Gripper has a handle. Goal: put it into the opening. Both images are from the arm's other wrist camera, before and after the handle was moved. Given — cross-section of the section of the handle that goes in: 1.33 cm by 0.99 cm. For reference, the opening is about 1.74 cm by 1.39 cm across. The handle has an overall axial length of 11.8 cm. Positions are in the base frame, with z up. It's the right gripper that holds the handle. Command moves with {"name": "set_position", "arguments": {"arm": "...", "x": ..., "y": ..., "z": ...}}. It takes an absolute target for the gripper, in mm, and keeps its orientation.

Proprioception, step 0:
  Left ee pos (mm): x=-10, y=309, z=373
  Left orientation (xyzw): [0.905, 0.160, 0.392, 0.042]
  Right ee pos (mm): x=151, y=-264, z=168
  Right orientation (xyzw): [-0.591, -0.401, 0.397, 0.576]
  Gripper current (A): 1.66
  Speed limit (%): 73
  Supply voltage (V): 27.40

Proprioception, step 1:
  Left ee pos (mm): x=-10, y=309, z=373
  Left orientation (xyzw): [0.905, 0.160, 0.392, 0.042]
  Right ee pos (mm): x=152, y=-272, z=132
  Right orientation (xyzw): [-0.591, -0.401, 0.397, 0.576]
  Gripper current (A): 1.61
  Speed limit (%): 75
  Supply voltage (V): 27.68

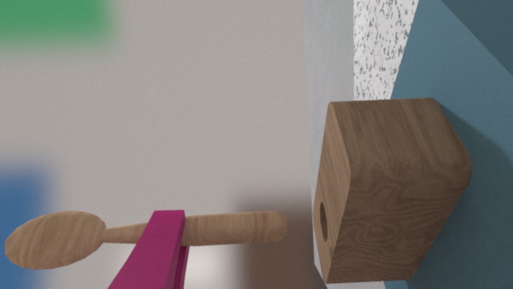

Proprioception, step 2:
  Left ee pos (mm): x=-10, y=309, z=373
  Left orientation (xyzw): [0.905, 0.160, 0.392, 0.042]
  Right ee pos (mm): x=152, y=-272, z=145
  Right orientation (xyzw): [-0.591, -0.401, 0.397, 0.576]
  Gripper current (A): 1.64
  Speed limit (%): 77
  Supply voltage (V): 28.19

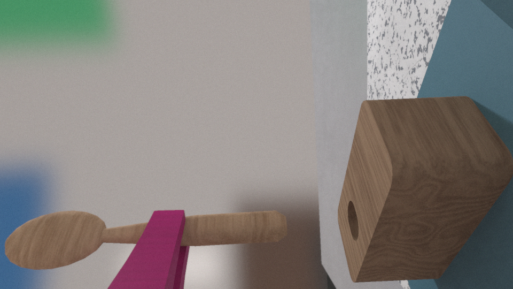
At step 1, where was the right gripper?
x=152, y=-272, z=132
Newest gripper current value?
1.64 A
